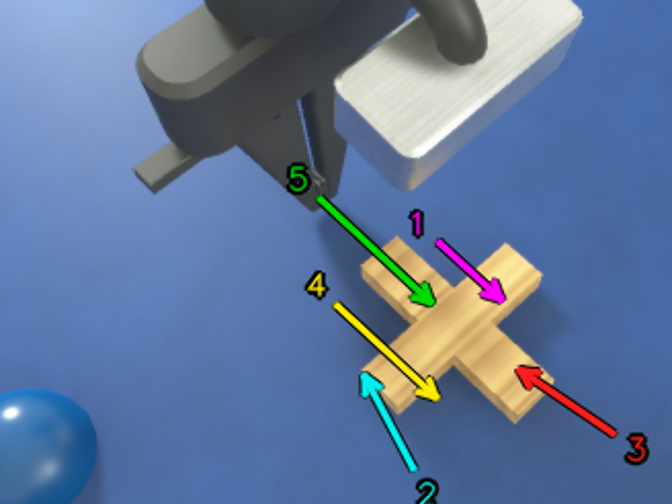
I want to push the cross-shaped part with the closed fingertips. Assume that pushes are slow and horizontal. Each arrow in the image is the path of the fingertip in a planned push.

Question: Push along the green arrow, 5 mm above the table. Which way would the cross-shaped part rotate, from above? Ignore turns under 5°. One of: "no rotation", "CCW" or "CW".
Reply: no rotation
